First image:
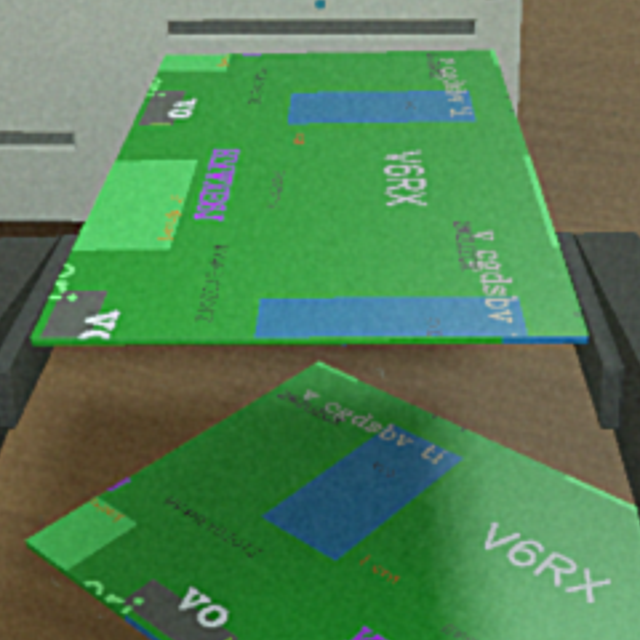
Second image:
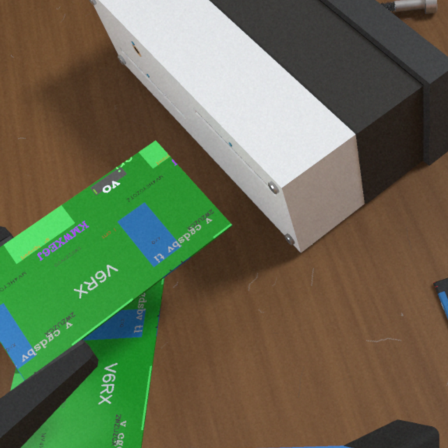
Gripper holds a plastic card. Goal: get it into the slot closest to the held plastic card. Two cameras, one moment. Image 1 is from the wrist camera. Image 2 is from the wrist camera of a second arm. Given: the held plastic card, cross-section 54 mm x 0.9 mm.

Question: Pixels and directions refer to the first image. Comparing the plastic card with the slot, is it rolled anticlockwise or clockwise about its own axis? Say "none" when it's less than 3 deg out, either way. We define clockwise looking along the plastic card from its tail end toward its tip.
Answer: none
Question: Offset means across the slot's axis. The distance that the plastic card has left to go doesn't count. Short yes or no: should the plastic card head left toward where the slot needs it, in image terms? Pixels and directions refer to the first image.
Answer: Yes
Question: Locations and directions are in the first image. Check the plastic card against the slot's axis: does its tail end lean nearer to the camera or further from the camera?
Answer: further
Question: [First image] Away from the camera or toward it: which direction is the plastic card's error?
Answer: Toward the camera.
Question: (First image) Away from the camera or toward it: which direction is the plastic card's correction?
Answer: Away from the camera.
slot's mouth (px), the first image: [320, 28]
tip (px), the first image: [328, 54]
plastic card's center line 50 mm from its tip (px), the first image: [318, 183]
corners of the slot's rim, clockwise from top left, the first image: [167, 22], [475, 21], [475, 34], [168, 36]
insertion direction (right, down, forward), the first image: [0.05, -0.28, 0.96]
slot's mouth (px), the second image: [233, 150]
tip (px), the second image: [192, 181]
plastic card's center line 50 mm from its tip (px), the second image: [80, 262]
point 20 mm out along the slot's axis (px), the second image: [191, 179]
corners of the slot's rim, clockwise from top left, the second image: [194, 109], [274, 192], [275, 195], [195, 112]
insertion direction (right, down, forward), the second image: [0.74, -0.57, 0.35]
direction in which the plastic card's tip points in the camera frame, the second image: [0.74, -0.59, 0.32]
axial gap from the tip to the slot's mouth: 20.4 mm
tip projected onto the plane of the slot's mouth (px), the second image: [235, 152]
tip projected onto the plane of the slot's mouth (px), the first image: [331, 22]
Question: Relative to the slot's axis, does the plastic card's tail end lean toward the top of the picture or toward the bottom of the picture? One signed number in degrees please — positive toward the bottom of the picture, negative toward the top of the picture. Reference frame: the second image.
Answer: 1.4
